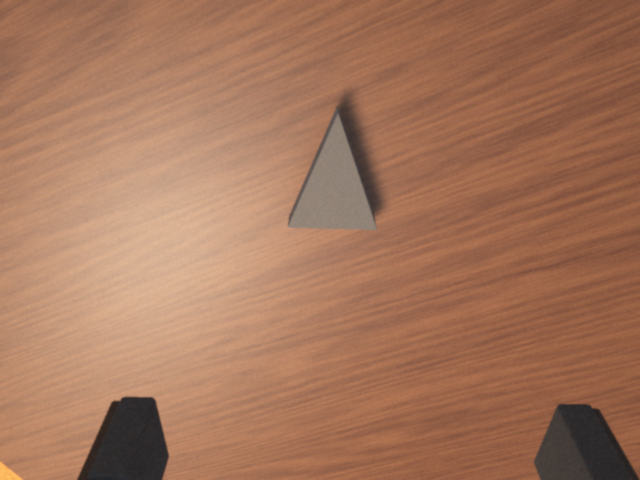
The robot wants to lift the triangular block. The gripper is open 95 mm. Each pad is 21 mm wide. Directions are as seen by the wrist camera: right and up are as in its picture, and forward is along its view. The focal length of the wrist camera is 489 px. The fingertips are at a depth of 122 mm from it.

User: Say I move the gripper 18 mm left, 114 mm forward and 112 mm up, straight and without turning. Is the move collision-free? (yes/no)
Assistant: yes
